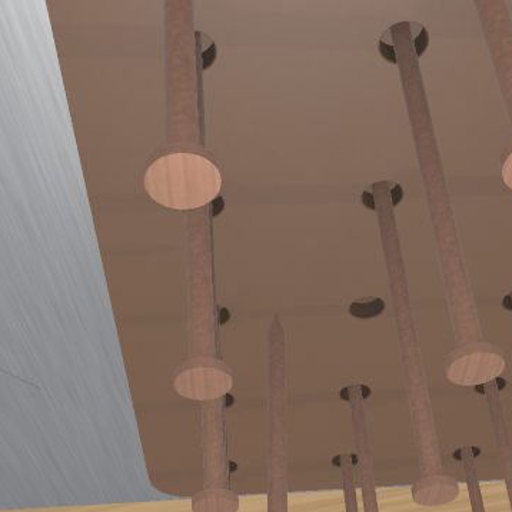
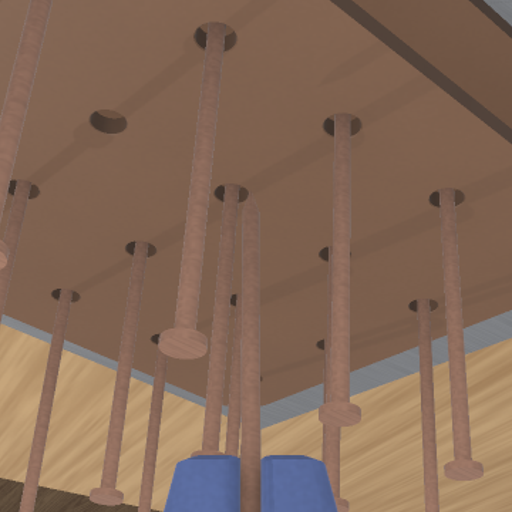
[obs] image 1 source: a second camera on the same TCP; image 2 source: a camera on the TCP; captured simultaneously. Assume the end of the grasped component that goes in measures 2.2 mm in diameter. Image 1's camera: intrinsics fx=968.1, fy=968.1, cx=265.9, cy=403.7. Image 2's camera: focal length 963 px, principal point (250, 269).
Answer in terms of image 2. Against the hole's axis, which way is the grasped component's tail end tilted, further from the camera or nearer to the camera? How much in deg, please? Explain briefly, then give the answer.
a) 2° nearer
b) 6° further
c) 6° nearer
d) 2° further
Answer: If it were straight, the grasped component would be seen about 54° from end-on
It's seen about 52° from end-on
Its tail end leans 54 - 52 = 2° nearer to the camera, so its tip points further from the camera
Answer: a
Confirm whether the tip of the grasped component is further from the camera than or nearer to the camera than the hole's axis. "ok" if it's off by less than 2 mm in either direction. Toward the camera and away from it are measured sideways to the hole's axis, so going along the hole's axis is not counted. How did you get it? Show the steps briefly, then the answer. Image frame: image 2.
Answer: Image 2: tip at (250, 192), hole at (108, 122)
Image 1: tip at (276, 312), hole at (366, 308)
Let g be the gap along the axis, d the offset away from image 2's camera, and s the offset to the right in image 2
s ≈ 19.9 mm
In image 2 it looks 5.2 mm out along the axis: 0.77 g + 0.63 d - 0.06 s = 5.2
In image 1 it looks -11.4 mm across the axis (right is positive): 0.91 d - 0.41 s = -11.4
Solving: g = 11.2 mm, d = -3.6 mm
Answer: nearer
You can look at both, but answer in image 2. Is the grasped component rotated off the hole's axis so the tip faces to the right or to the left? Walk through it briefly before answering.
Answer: Tip at (250, 192)
30 mm back along its center line: (250, 401)
If it were straight, that would be at (235, 405)
The difference has a component of 13.7 px to the right
At about 8.8 px/mm, that's 13.7 / 8.8 = 1.6 mm
Its tail end leans asin(1.6 / 30) = 3° that way, so its tip points to the left
Answer: left
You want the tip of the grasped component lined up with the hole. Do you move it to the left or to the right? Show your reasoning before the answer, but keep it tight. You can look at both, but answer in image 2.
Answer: Tip at (250, 192), hole at (108, 122)
Gap along the axis ≈ 11.2 mm
Pushed straight in, it lands at (255, 125)
Its miss has a component of 146.2 px to the right
Scale that way ≈ 7.34 px/mm
Offset = 146.2 / 7.34 = 19.9 mm
Answer: left
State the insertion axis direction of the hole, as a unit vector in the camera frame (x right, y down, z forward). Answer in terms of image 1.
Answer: [-0.06, -0.84, 0.54]
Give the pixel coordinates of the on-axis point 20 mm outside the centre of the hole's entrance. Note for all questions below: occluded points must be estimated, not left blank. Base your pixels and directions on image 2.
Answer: (87, 244)
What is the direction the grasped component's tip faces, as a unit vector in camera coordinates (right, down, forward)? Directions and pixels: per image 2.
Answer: [0.00, -0.83, 0.56]
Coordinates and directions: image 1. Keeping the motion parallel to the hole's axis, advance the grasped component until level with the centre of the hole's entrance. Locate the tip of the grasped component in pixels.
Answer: (270, 246)
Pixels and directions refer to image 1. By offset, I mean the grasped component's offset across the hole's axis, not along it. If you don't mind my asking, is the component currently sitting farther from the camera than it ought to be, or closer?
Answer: closer
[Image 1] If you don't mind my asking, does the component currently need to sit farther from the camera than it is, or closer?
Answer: farther
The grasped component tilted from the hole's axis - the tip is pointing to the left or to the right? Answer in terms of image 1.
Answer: right
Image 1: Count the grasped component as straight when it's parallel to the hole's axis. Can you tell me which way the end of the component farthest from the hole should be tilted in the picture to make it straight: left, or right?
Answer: Right
